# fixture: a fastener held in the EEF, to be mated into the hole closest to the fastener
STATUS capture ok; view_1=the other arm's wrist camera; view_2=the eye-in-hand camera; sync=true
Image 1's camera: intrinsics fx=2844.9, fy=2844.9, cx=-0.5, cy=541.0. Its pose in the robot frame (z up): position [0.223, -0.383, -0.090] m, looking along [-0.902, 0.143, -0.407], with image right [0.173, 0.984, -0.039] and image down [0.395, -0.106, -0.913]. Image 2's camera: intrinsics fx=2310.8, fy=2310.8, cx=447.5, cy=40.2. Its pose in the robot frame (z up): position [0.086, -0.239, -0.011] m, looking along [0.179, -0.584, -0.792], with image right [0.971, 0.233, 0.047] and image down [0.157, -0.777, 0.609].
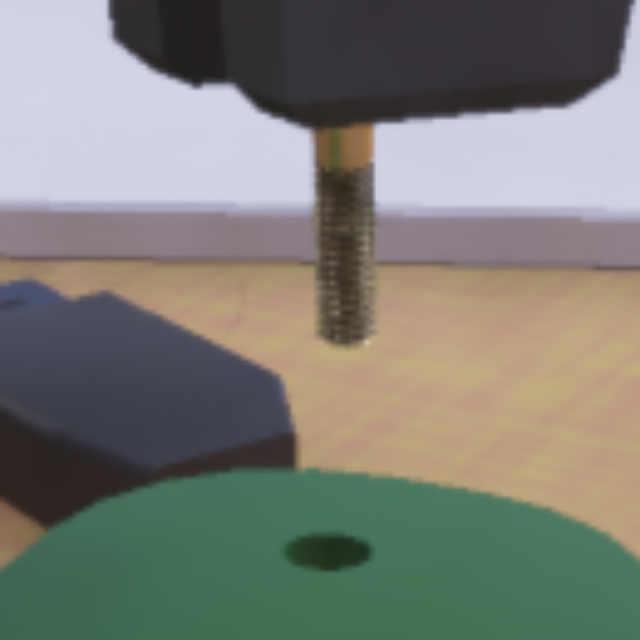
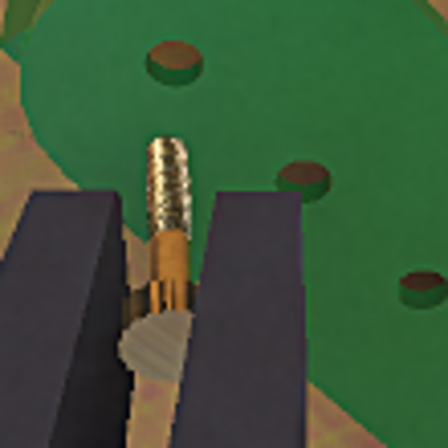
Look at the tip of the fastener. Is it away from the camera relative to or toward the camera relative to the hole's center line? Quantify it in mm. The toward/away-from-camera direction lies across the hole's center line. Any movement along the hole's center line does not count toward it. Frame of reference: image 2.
1.0 mm toward
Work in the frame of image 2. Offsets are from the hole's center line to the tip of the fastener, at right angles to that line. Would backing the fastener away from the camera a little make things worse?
No
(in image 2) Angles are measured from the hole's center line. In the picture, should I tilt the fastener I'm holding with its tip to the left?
No
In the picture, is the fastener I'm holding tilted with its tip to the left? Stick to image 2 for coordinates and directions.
Yes
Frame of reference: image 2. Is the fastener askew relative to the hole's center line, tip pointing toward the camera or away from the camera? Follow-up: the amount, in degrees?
4 degrees toward
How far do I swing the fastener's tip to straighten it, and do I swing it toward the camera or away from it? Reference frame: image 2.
4°, away from the camera
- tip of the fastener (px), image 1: (347, 336)
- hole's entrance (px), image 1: (327, 551)
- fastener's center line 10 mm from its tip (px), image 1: (342, 143)
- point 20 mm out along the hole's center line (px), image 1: (330, 165)
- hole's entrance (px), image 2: (174, 63)
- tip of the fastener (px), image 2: (166, 150)
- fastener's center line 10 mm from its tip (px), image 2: (169, 252)
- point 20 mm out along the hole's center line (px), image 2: (161, 243)
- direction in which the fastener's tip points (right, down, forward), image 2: [-0.11, -0.66, 0.74]
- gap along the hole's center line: 11.3 mm
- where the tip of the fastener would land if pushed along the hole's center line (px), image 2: (174, 53)
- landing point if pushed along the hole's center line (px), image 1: (344, 548)
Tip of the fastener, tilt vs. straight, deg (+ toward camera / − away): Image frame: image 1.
-5°
